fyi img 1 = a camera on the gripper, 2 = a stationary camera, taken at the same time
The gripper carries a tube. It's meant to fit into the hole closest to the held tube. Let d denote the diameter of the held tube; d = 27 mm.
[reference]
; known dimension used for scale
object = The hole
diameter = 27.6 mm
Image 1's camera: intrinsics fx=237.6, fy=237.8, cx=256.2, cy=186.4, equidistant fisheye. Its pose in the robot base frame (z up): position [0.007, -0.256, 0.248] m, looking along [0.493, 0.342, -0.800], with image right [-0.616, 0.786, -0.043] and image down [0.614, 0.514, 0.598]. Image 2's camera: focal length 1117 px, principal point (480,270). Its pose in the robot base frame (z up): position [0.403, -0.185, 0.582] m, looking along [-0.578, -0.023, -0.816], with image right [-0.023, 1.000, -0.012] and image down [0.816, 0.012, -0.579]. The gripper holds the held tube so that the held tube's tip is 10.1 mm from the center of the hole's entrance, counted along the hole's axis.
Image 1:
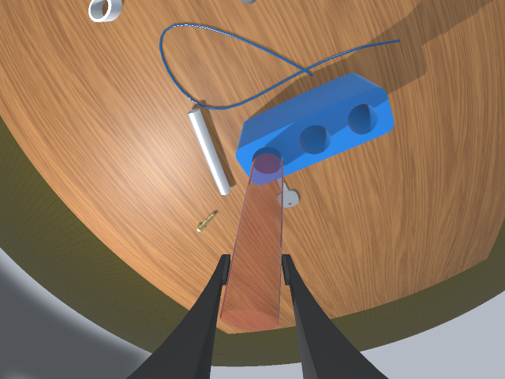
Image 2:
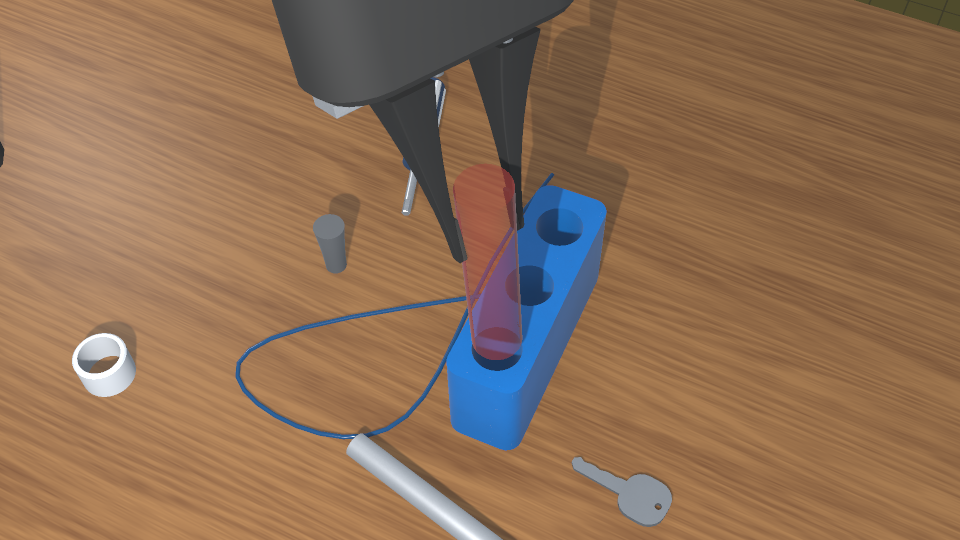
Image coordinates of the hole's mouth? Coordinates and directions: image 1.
(267,160)
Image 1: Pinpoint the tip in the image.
(267,166)
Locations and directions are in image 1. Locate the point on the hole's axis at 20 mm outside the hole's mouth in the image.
(267,173)
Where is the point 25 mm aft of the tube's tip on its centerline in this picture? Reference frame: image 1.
(265,184)
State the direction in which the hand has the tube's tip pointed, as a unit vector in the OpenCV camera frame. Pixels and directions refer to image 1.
[0.10, -0.59, 0.80]
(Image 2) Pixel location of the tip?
(497,338)
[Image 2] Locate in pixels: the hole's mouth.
(497,348)
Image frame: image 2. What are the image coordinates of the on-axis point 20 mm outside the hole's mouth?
(497,328)
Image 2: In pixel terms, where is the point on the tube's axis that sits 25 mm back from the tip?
(494,314)
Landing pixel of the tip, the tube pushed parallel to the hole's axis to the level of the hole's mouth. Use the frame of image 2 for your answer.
(497,348)
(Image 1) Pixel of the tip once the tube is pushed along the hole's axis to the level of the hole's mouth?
(267,160)
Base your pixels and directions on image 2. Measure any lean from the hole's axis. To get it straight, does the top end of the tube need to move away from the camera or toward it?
Away
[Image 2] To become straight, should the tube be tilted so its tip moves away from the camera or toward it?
It should be tilted so its tip moves toward the camera.
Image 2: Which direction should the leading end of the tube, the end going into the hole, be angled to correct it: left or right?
left
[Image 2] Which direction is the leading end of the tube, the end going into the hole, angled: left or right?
right
